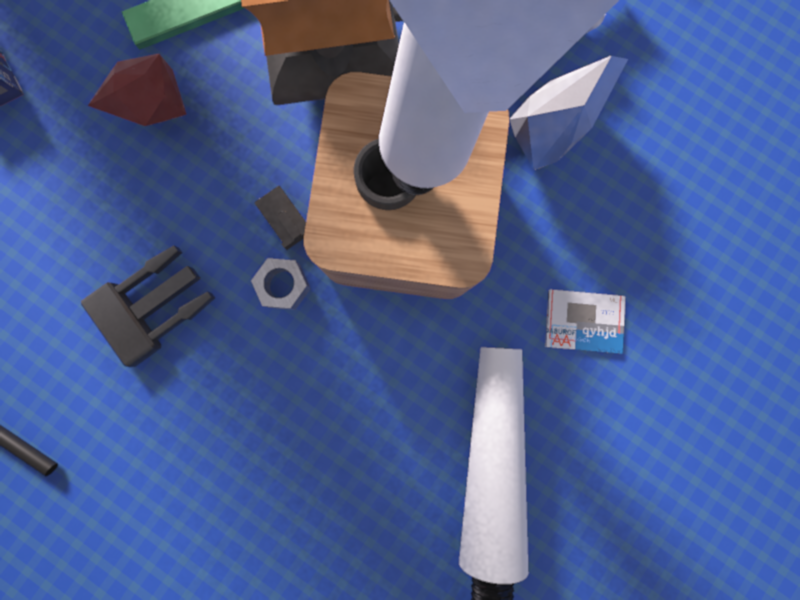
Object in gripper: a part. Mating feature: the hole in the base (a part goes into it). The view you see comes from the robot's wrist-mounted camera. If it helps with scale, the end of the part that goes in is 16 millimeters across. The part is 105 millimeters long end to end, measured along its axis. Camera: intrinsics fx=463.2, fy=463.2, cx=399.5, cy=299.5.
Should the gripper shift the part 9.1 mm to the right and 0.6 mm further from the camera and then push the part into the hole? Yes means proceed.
No. That move goes the wrong way. Tilt the part's rear end 4° to the left, pivoting on its tip. Move the part 9.1 mm to the left and 0.6 mm further from the camera. Then push it straight in.
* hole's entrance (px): (388, 170)
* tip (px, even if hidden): (416, 172)
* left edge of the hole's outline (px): (361, 169)
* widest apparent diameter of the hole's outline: 53 px
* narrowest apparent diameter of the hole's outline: 52 px
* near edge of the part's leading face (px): (415, 194)
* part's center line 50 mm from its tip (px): (441, 91)
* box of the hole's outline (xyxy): [361, 144, 414, 196]
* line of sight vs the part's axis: 21°
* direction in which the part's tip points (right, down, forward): [-0.08, 0.08, 0.99]
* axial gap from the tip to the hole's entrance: 0.6 mm
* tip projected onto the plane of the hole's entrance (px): (416, 173)
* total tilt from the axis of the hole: 4°
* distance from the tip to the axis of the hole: 9.2 mm
